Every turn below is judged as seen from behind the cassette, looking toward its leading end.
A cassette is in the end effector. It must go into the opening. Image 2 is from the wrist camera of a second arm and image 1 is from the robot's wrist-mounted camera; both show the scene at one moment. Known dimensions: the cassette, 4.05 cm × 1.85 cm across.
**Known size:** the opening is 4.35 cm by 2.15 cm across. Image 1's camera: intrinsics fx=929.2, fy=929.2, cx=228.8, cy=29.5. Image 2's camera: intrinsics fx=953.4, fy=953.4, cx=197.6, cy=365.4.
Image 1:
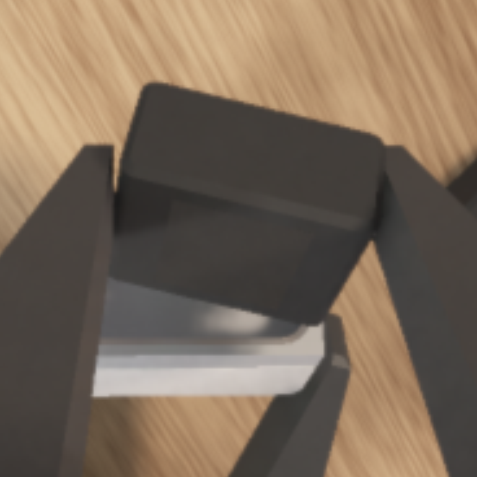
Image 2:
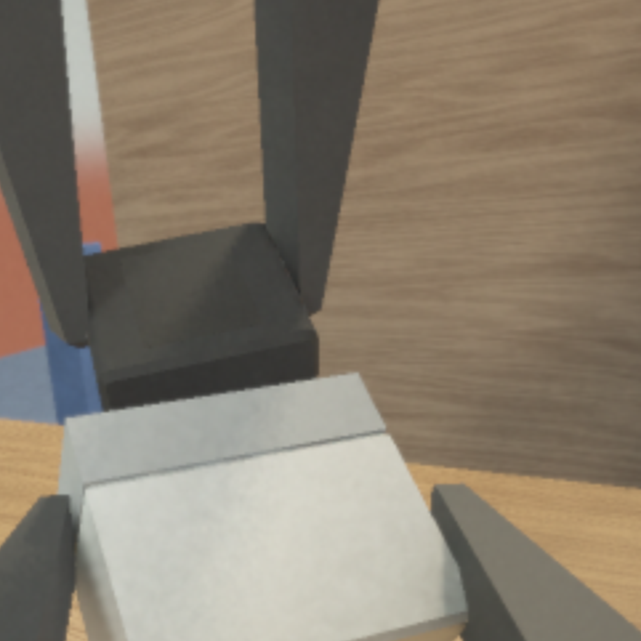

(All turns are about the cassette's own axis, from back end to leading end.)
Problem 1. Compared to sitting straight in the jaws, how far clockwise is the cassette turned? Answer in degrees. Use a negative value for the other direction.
11

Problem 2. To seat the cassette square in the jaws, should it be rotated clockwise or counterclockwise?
Counterclockwise

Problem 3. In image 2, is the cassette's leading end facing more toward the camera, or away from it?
Toward
